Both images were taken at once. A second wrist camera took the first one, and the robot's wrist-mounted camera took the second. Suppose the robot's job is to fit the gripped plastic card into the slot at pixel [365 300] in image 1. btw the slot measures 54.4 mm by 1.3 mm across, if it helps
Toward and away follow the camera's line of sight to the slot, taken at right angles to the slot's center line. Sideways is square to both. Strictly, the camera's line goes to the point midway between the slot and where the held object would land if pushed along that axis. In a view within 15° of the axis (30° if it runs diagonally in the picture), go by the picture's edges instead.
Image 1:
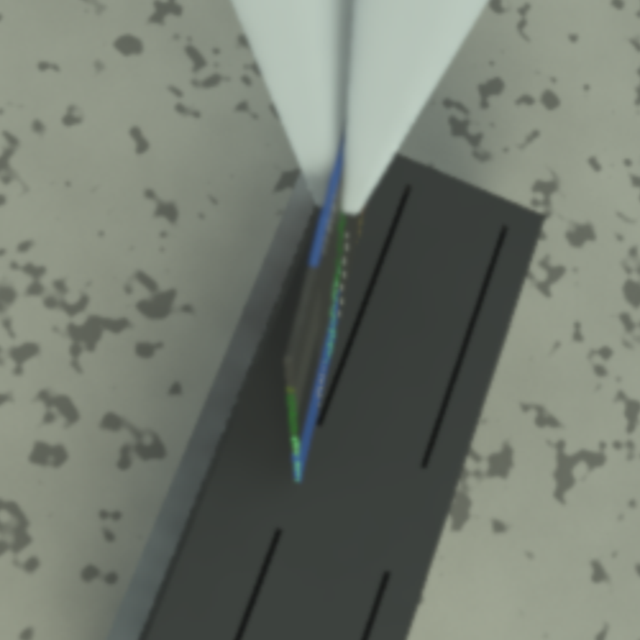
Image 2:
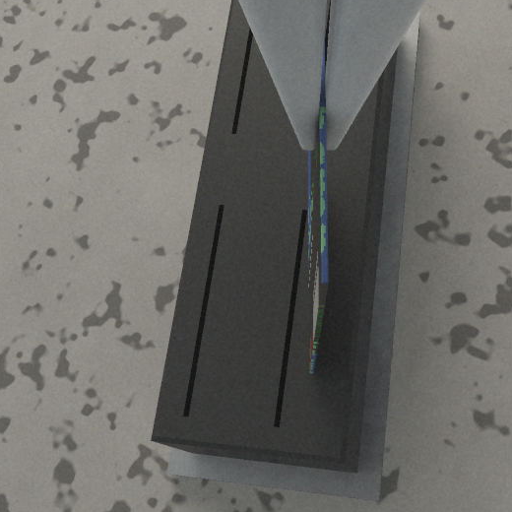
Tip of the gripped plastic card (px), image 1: x=330, y=346
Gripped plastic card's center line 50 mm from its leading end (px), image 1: x=337, y=252
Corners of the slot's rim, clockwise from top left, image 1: x=404, y=187, x=410, y=190, x=323, y=422, x=317, y=419
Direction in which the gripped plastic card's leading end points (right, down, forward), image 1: [-0.01, 0.32, 0.95]
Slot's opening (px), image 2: x=291, y=313
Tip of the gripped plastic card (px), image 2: x=310, y=263
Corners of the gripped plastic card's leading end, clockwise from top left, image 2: x=307, y=167, x=311, y=167, x=313, y=368, x=309, y=368
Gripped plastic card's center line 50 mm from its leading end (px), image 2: x=315, y=189
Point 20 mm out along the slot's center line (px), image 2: x=277, y=290
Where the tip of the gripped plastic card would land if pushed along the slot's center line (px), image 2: x=311, y=266
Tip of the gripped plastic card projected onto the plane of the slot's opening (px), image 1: x=328, y=349
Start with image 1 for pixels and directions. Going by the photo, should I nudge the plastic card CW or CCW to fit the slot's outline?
Nudge it 7° CW.
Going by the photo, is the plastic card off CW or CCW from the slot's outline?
It's off 7° CCW.
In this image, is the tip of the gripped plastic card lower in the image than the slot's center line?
Yes
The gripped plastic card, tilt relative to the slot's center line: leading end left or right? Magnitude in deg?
Right, 8 deg
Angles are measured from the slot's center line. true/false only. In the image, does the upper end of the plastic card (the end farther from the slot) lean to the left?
true
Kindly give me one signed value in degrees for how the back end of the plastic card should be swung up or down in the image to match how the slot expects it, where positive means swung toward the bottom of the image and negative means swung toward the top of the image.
+4°
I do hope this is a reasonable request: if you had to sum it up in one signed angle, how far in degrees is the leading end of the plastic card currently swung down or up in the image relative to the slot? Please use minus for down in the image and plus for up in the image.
-4°
